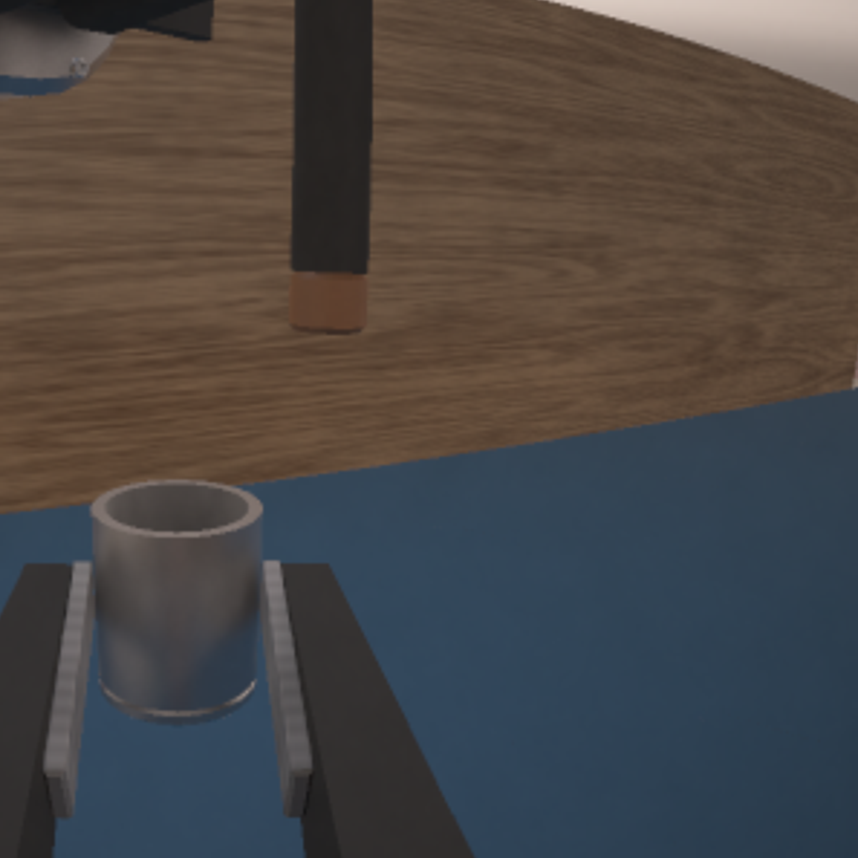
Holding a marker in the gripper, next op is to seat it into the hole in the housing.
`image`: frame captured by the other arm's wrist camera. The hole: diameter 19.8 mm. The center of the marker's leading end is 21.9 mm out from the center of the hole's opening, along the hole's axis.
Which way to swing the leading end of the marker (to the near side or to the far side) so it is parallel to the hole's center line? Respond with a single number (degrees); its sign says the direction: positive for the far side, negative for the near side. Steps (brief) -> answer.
If it were straight, the marker would be seen about 83° from end-on
It's seen about 84° from end-on
Its rear end leans 84 - 83 = 1° to the far side, so its leading end points to the near side
=> +1
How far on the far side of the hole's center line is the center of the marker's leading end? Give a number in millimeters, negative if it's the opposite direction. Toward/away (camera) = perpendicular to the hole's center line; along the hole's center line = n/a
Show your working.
Leading end at (327, 330), hole at (176, 506)
Gap along the axis ≈ 21.9 mm
Pushed straight in, it lands at (321, 467)
Its miss has a component of 41.6 px to the far side
Scale that way ≈ 2.1 px/mm
Offset = 41.6 / 2.1 = 19.8 mm
=> +19.8
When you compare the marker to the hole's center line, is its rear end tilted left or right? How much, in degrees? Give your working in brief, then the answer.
Leading end at (327, 330)
30 mm back along its center line: (332, 135)
If it were straight, that would be at (330, 135)
The difference has a component of 2.1 px right
At about 6.57 px/mm, that's 2.1 / 6.57 = 0.3 mm
Its rear end leans asin(0.3 / 30) = 1° that way, so its leading end points left
=> right, 1°
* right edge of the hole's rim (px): (249, 508)
